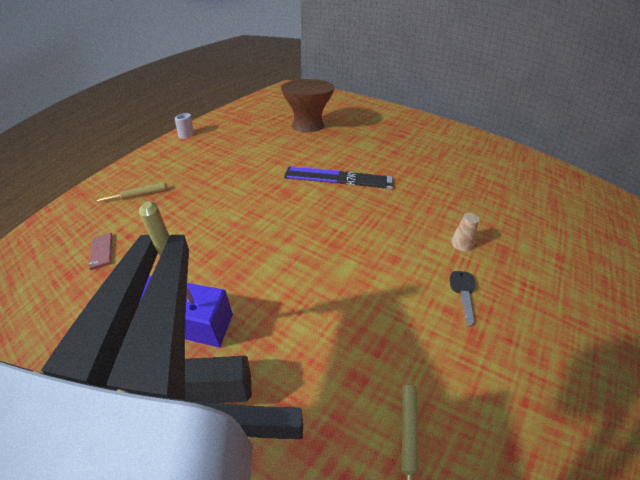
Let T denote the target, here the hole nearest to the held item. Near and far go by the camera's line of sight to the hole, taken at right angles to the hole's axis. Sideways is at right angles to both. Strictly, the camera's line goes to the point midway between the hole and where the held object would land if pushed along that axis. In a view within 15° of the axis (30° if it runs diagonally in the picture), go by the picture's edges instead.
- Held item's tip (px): (193,304)
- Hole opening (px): (193,306)
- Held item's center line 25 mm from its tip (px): (181,281)
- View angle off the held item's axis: 33°
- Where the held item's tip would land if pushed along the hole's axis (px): (194,306)
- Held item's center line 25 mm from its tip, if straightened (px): (181,276)

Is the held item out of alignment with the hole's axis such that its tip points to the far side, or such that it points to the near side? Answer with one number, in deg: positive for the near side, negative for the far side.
-8

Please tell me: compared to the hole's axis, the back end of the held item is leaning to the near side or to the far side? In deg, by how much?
8° to the near side

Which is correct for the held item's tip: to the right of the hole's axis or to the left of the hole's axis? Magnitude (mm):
0 mm
